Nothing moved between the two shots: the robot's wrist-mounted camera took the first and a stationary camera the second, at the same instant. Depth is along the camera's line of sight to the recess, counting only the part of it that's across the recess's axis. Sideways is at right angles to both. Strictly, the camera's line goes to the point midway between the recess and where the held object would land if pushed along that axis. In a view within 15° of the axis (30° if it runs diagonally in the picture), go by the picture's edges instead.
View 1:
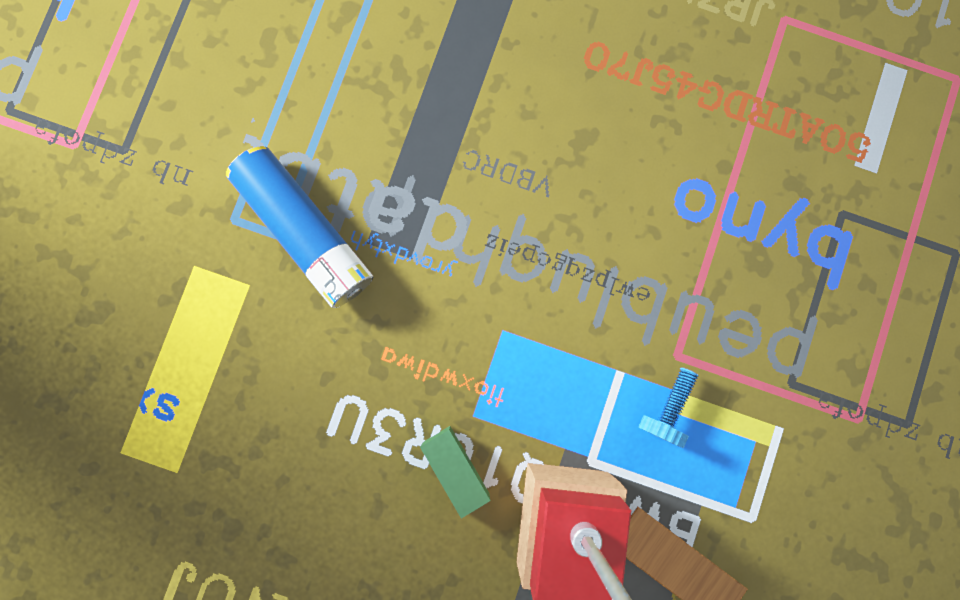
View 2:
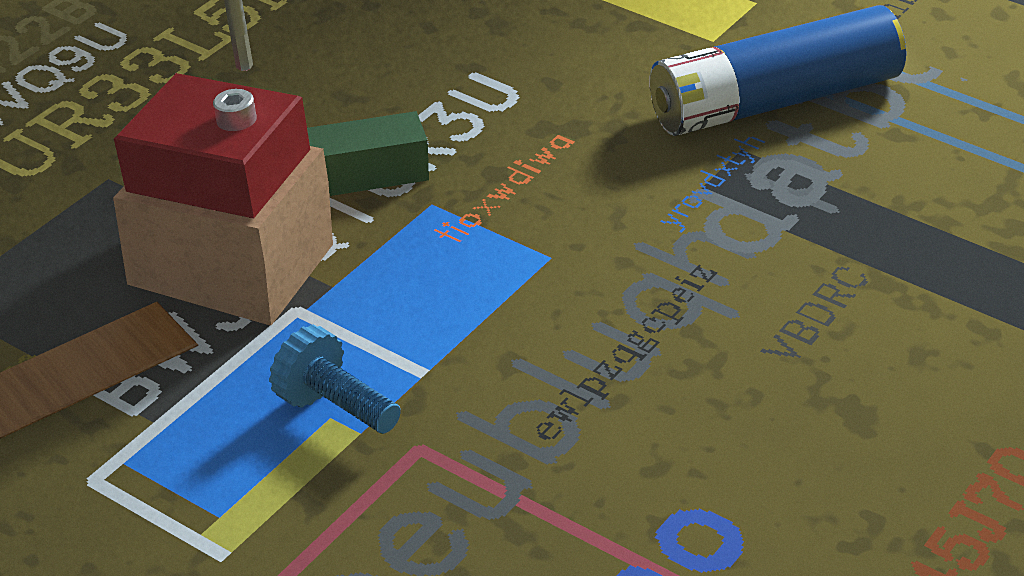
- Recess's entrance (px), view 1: x=587, y=543
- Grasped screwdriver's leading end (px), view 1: x=587, y=541
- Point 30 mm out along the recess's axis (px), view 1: x=608, y=584
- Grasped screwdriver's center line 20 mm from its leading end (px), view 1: x=602, y=567
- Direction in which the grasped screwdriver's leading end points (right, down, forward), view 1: [-0.05, 0.03, 1.00]
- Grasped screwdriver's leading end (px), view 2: x=244, y=67
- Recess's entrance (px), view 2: x=232, y=99
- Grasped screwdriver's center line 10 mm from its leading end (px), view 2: x=238, y=31
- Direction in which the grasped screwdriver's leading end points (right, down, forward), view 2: [0.06, 0.75, 0.66]
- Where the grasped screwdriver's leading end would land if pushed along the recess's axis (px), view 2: x=249, y=96
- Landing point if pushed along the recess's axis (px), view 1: x=582, y=531
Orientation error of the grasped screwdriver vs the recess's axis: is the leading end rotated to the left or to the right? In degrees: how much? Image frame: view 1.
2° left
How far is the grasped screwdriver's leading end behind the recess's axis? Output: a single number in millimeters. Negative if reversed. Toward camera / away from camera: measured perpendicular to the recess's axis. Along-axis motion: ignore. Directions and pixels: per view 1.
-4.1
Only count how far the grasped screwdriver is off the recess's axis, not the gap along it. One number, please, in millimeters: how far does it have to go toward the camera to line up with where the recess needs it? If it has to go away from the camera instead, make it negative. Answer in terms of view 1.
-4.1 mm
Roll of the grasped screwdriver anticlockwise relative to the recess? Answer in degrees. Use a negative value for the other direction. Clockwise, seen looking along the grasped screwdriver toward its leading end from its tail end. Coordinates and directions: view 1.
+7
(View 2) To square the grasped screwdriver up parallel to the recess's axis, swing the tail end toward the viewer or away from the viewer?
Away
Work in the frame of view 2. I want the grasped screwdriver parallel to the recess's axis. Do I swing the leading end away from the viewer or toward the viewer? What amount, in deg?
2° toward
